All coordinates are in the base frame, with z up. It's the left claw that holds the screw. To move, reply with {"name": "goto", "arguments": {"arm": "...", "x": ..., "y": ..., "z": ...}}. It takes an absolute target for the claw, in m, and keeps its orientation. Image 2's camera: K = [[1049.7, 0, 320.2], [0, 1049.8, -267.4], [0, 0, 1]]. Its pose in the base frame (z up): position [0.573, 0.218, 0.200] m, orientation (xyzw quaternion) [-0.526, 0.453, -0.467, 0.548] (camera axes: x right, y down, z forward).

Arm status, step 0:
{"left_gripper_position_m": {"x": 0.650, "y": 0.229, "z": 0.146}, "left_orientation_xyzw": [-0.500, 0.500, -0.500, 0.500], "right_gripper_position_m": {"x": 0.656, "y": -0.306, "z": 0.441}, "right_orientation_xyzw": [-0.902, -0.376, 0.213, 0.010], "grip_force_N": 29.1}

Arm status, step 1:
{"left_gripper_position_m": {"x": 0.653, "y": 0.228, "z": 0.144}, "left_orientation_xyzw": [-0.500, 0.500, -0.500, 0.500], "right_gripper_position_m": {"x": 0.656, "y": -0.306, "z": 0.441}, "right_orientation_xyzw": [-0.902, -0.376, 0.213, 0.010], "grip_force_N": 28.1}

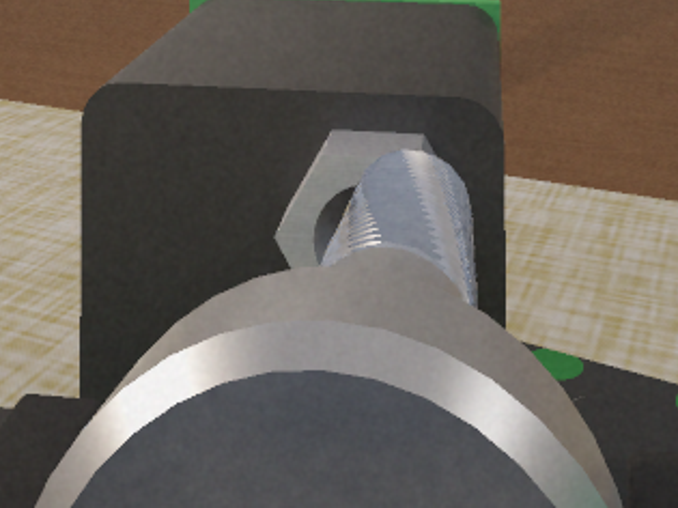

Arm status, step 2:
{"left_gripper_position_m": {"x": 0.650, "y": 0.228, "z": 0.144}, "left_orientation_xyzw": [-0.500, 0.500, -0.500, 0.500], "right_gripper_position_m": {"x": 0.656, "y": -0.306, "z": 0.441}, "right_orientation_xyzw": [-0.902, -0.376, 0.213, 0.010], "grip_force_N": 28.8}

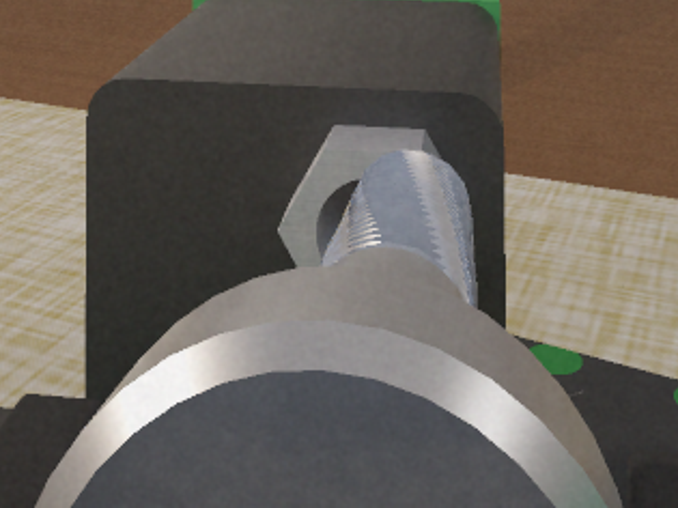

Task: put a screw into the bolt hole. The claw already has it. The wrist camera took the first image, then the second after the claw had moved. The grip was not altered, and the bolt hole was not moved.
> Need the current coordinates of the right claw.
{"x": 0.656, "y": -0.306, "z": 0.441}
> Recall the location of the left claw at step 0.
{"x": 0.650, "y": 0.229, "z": 0.146}
